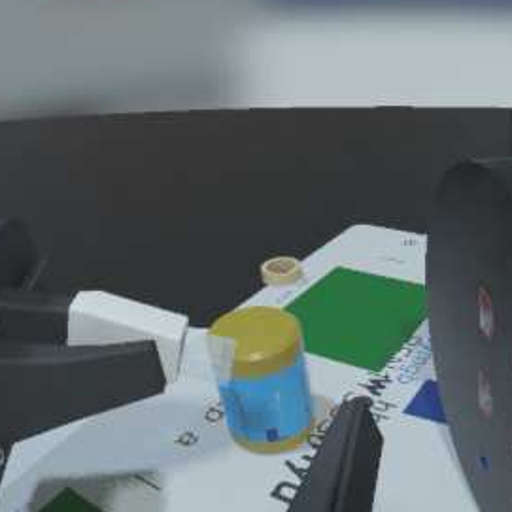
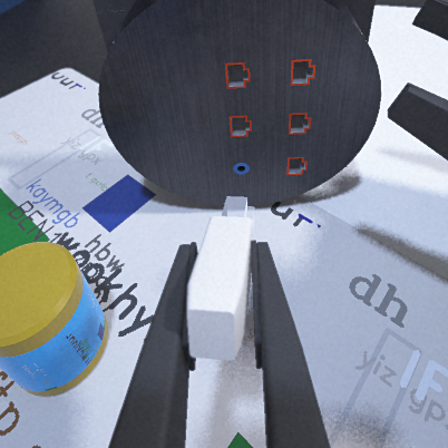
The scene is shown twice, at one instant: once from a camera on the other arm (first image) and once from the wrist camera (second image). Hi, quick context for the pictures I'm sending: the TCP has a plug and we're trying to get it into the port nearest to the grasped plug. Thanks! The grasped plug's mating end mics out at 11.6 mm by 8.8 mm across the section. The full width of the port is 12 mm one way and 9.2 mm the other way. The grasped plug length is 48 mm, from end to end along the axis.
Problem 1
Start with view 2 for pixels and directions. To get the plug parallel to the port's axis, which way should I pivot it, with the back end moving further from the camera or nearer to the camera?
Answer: further

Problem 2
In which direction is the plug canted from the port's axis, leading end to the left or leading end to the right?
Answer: right

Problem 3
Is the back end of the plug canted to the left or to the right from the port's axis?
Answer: left

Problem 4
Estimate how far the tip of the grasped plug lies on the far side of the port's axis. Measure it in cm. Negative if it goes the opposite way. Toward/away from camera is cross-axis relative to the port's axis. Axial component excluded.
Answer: +0.4

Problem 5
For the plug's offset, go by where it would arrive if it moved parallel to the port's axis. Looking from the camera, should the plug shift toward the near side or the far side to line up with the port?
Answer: Near side
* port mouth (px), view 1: [485, 314]
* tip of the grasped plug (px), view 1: [232, 363]
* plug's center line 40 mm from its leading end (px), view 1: [99, 326]
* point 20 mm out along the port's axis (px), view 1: [421, 324]
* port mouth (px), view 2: [235, 75]
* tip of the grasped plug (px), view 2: [237, 212]
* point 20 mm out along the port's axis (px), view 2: [235, 101]
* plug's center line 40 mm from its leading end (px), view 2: [217, 305]
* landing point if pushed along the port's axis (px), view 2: [235, 82]
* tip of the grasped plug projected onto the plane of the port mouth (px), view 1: [484, 324]

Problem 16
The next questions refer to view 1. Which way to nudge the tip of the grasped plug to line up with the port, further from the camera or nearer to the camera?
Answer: nearer

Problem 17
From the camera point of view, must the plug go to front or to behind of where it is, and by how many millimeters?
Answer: To front, 2 mm
